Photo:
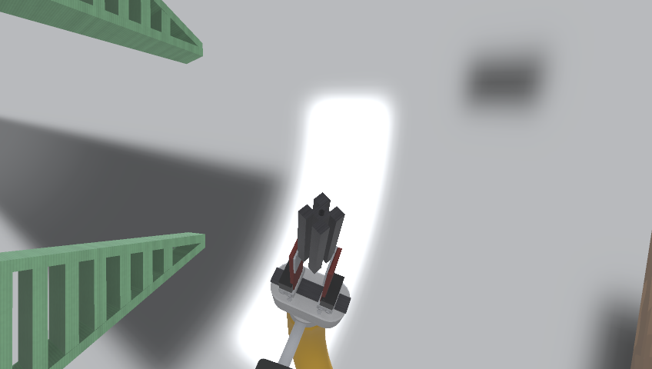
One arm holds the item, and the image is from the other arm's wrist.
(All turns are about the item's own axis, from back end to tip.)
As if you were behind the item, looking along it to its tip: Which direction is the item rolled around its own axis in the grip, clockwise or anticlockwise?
Anticlockwise
